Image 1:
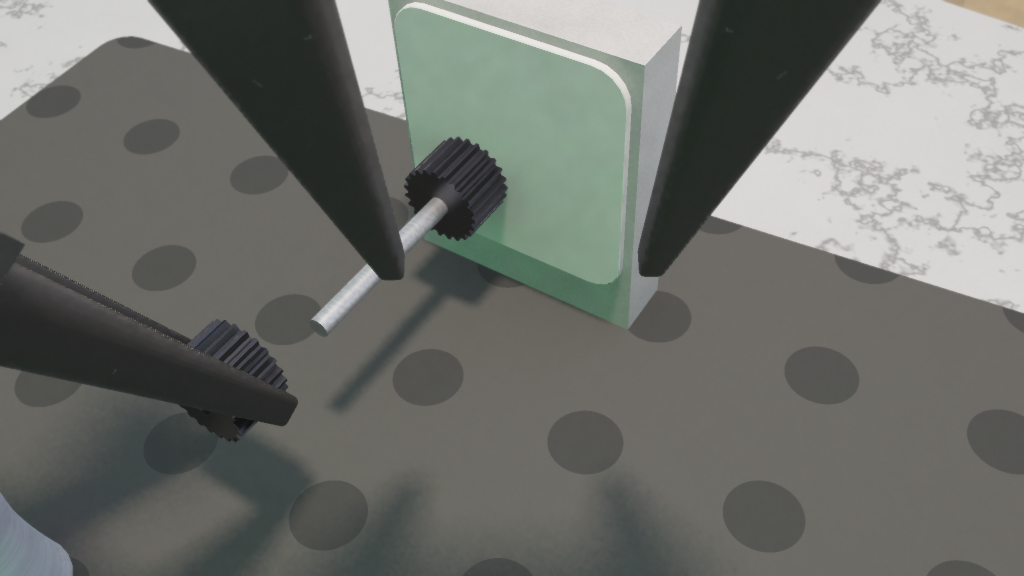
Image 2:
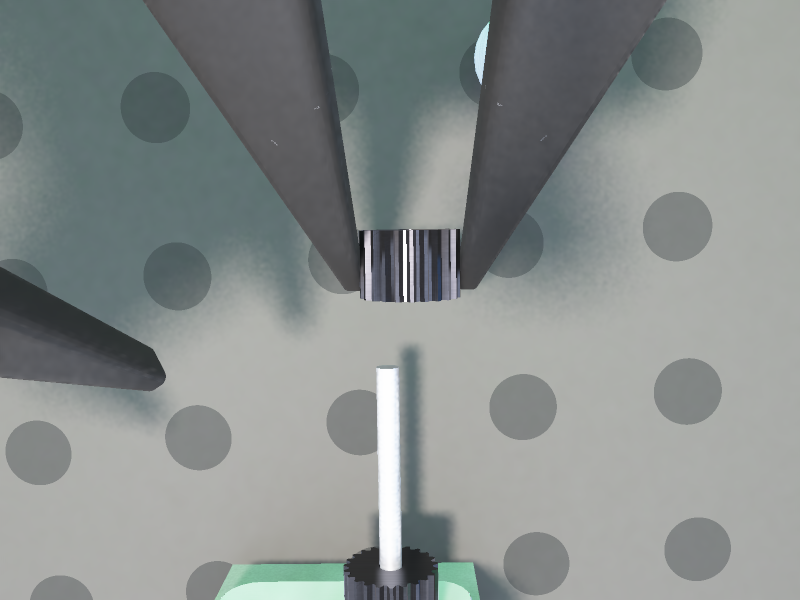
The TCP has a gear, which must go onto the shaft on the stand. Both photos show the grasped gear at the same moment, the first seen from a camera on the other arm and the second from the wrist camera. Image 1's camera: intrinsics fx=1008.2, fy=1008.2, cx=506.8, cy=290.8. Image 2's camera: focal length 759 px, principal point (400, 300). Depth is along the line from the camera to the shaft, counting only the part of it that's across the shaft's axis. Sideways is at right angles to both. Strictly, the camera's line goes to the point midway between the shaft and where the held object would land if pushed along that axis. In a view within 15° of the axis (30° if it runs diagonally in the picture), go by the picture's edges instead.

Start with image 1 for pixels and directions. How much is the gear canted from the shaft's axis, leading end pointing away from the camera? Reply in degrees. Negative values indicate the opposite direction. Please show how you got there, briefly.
If it were straight, the gear would be seen about 70° from end-on
It's seen about 70° from end-on
Its rear end leans 70 - 70 = 0°
So: 0

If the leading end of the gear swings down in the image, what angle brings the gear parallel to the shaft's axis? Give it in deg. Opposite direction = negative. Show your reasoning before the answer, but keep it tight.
Leading end at (248, 357)
10 mm back along its center line: (219, 386)
If it were straight, that would be at (219, 386)
The difference has a component of 0.0 px down in the image
At about 4.33 px/mm, that's 0.0 / 4.33 = 0.0 mm
Its rear end leans asin(0.0 / 10) = 0° that way
So: 0

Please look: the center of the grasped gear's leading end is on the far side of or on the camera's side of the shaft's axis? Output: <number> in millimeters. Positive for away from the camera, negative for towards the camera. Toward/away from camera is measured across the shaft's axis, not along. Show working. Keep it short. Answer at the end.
Image 1: leading end at (248, 357), shaft at (318, 328)
Image 2: leading end at (410, 297), shaft at (387, 366)
Let g be the gap along the axis, d the offset away from image 1's camera, and s the offset downward in image 1
s ≈ -7.0 mm
In image 1 it looks 16.3 mm out along the axis: 0.91 g + 0.41 d + 0.01 s = 16.3
In image 2 it looks 5.7 mm across the axis (right is positive): 0.62 d - 0.79 s = 5.7
Solving: g = 17.9 mm, d = 0.3 mm
So: +0.3
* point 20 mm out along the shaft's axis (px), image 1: (264, 383)
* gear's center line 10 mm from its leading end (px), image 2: (409, 255)
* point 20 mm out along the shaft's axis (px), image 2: (386, 286)
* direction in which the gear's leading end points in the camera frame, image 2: [0.01, 0.99, 0.10]
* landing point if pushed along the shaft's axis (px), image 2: (411, 369)
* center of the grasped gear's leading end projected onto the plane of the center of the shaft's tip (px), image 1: (297, 309)
